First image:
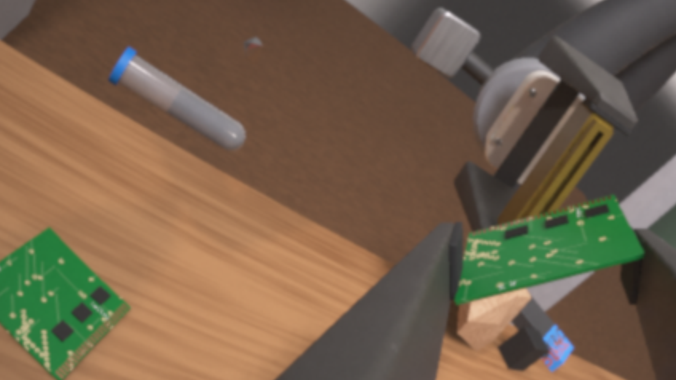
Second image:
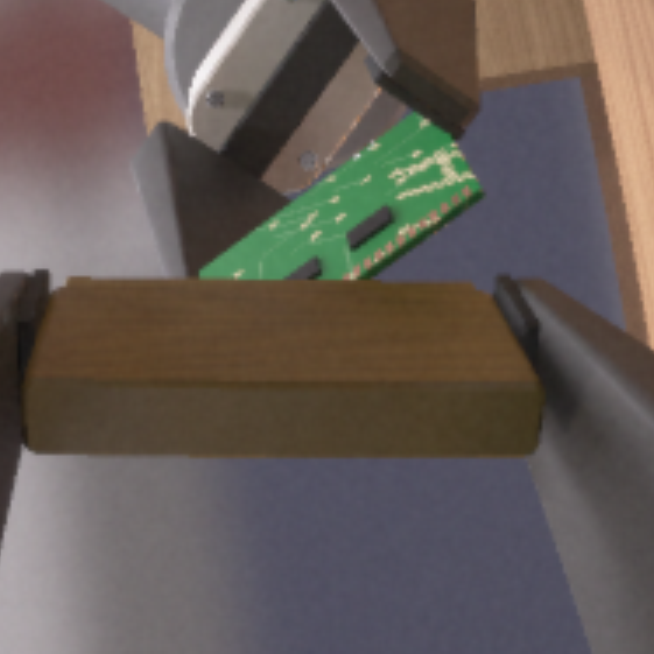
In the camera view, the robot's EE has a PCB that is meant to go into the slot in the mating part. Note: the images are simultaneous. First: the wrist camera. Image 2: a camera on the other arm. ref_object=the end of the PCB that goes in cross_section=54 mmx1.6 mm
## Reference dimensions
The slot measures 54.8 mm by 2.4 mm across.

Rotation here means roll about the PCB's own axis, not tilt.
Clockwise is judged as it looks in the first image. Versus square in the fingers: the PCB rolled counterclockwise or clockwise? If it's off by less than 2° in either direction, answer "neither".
Counterclockwise
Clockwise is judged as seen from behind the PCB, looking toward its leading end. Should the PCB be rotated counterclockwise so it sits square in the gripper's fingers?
No
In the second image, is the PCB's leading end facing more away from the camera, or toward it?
Toward
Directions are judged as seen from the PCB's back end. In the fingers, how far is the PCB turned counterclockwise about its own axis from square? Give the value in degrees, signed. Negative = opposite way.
17
